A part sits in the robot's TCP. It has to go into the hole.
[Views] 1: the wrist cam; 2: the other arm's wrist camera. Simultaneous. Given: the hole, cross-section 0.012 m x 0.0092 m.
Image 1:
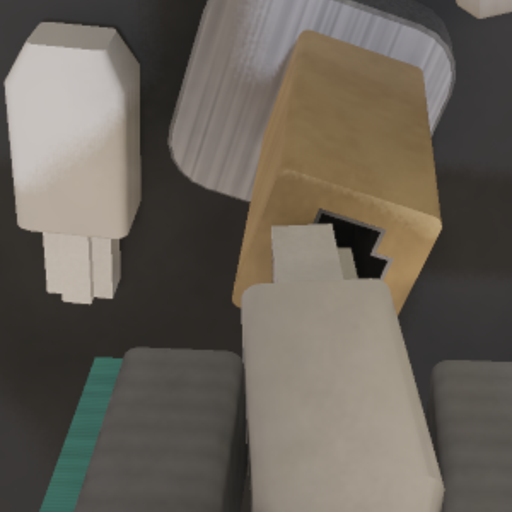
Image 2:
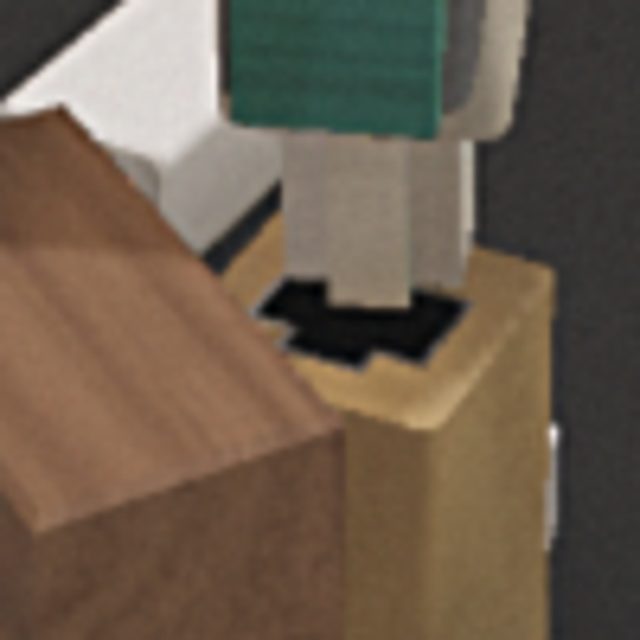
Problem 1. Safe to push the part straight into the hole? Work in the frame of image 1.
Not yet. Tilt the part's back end 8° to the left, pivoting on its tip. Twist it 19° clockwise, as seen from its back end. Shift the part 3.6 mm to the right and 0.7 mm further from the camera. Then slide it straight in.
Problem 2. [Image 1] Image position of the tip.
[301, 267]
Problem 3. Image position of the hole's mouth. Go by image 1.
[333, 264]
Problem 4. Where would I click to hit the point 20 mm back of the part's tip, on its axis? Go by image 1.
[319, 385]
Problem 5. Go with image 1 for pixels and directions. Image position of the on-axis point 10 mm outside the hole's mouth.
[330, 316]
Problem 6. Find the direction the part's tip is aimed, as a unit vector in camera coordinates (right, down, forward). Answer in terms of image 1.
[-0.07, -0.57, 0.82]
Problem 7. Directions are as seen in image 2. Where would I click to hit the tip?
[380, 249]
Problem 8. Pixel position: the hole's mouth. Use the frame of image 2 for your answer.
[360, 309]
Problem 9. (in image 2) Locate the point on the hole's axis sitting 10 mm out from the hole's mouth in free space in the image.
[360, 174]
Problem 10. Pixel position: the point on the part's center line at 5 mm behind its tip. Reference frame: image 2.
[379, 189]
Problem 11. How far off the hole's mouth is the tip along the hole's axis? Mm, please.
2.2 mm
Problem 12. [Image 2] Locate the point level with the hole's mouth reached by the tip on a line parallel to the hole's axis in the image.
[380, 279]
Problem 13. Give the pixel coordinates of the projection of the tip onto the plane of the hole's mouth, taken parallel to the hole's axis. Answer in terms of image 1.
[302, 256]
